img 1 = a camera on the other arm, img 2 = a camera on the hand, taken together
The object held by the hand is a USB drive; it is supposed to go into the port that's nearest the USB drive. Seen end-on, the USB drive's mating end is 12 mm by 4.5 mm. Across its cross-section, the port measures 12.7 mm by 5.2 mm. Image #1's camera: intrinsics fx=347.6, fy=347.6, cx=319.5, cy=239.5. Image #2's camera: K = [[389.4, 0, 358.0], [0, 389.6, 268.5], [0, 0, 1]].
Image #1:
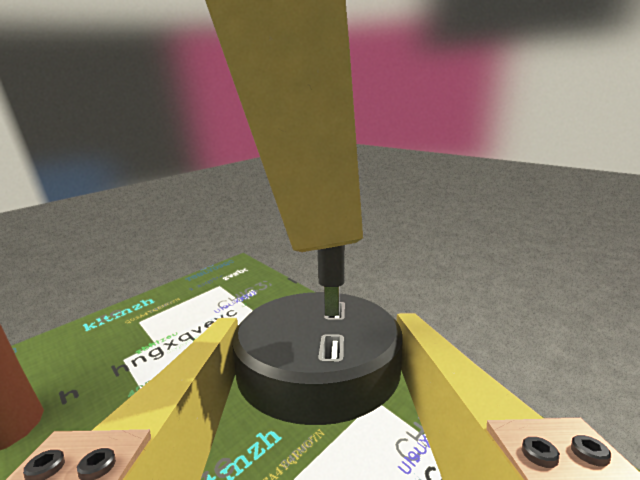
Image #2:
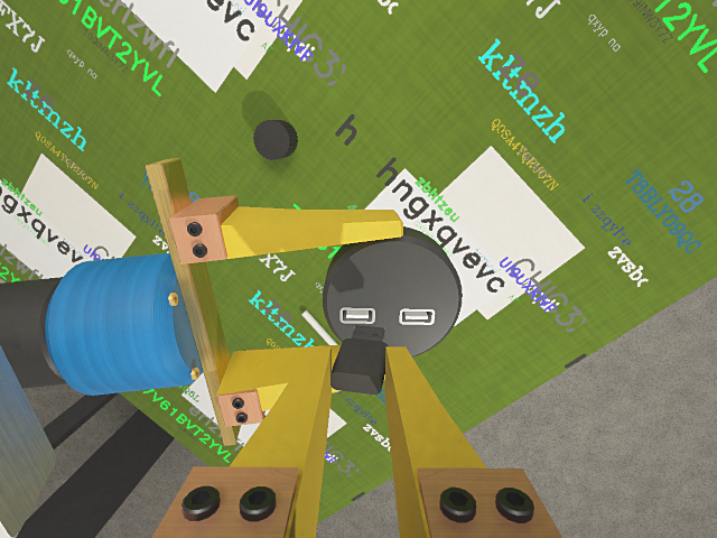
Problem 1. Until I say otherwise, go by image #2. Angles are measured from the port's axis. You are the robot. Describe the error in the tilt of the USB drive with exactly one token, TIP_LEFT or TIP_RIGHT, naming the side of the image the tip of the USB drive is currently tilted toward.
TIP_RIGHT

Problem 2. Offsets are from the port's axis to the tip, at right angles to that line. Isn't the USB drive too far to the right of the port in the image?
Yes

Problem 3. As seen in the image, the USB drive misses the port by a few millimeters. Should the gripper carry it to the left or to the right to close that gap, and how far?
To the left, 5 mm

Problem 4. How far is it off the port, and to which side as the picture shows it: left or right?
5 mm to the right
